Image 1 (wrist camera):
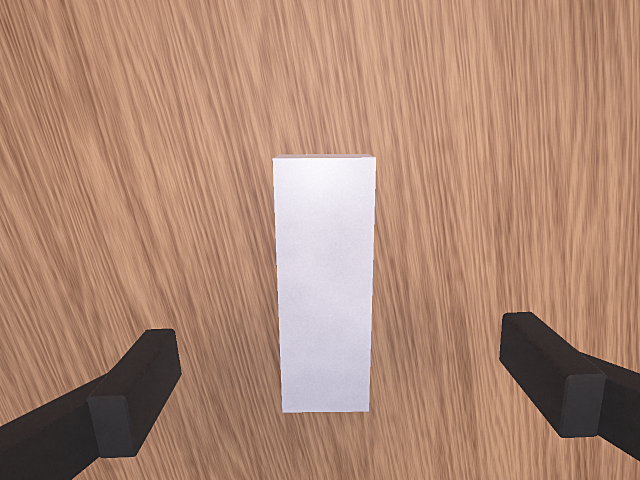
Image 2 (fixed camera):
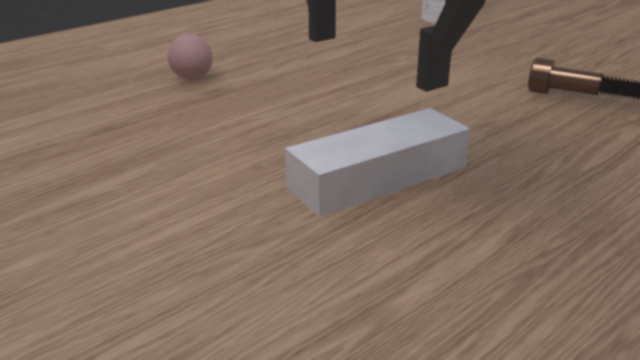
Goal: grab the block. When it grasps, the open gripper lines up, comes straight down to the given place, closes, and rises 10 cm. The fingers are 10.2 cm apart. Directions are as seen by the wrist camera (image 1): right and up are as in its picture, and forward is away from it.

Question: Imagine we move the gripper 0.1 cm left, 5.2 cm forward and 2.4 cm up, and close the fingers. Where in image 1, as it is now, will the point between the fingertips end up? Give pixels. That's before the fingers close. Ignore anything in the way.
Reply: (331, 261)

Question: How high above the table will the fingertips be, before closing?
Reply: 2.9 cm

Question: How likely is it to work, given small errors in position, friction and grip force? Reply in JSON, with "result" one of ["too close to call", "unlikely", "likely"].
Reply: {"result": "too close to call"}
